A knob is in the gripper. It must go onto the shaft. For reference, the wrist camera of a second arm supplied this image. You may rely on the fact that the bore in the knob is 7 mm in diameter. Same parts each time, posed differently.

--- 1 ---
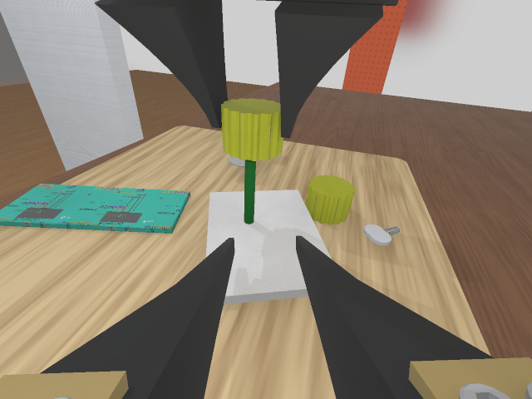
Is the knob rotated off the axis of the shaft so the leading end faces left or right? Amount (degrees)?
0°
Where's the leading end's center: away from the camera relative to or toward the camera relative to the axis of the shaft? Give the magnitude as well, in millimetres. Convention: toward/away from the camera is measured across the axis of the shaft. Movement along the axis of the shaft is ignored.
Toward, 0.4 mm
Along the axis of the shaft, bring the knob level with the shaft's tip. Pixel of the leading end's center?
[252, 160]
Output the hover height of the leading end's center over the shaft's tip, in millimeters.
7.4 mm

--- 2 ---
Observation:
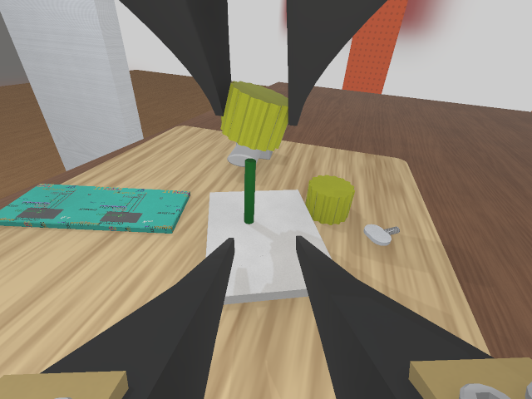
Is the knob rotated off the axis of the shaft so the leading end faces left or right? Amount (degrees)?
Left, 14°
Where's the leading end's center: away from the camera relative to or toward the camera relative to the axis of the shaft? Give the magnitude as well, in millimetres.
Away, 0.1 mm
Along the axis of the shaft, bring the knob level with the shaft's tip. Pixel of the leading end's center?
[250, 160]
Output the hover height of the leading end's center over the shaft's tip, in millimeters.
14.3 mm

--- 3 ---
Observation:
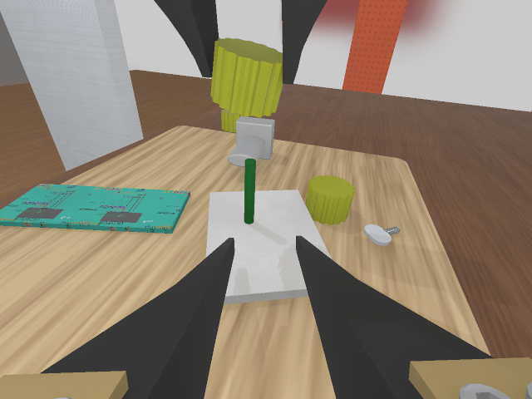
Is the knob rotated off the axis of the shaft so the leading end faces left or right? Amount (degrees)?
Left, 9°
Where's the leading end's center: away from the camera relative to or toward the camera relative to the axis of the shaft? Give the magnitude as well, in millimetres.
Toward, 1.8 mm
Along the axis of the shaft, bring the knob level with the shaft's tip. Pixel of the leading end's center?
[243, 161]
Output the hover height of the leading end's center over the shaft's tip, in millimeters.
33.1 mm

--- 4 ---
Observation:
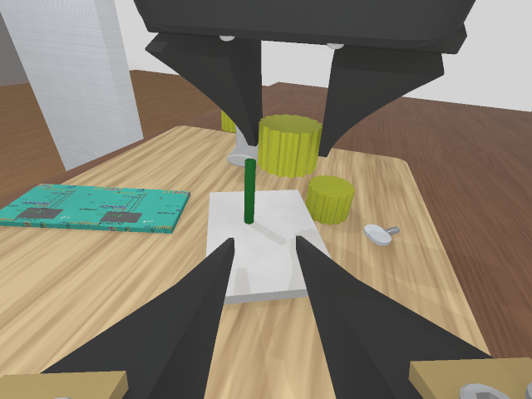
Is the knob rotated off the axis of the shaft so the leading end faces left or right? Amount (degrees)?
0°
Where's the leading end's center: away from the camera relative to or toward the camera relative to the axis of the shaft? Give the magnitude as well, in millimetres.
Toward, 2.3 mm
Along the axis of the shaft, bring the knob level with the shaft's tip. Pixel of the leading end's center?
[286, 164]
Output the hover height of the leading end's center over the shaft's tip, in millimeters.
0.1 mm

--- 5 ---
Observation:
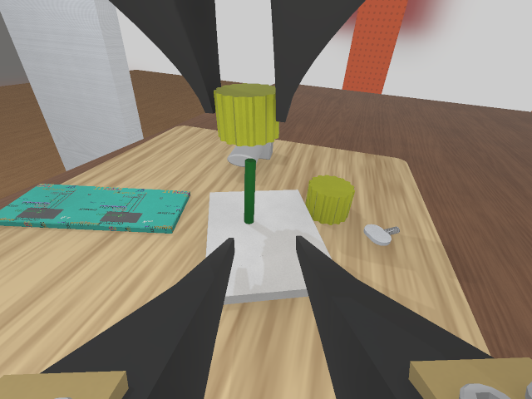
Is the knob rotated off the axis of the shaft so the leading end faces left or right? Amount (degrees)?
Right, 3°
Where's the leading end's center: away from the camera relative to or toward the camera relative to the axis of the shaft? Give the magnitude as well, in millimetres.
Away, 1.4 mm
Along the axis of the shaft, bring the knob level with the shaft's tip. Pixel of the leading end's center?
[248, 159]
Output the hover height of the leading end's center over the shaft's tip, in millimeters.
14.7 mm

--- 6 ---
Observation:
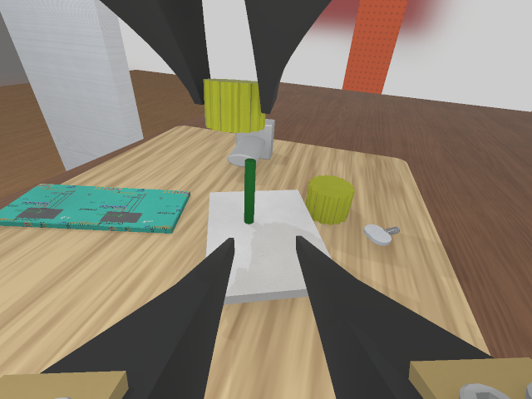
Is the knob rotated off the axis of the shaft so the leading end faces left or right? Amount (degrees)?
Left, 1°
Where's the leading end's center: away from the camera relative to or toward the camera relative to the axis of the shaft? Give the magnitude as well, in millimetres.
Away, 8.8 mm
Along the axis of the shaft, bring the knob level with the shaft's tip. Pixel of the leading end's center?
[235, 153]
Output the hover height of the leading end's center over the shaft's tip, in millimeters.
17.0 mm

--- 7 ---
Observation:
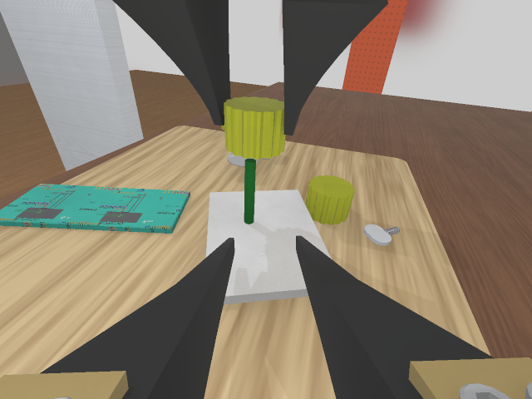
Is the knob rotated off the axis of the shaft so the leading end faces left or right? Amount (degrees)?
0°
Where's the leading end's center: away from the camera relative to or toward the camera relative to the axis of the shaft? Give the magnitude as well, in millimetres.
Away, 0.5 mm
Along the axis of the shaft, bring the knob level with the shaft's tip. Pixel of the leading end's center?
[254, 160]
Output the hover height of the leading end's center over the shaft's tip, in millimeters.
8.1 mm

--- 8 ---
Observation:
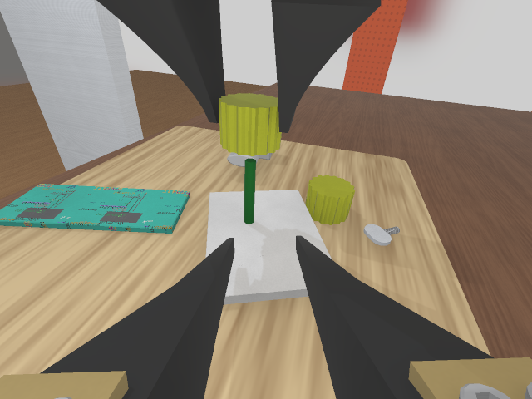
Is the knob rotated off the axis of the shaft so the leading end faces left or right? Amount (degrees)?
0°
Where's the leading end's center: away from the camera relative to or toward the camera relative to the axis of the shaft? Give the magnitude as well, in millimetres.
0.0 mm
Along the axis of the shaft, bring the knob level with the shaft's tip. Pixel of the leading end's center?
[250, 160]
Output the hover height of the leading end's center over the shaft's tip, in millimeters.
9.9 mm
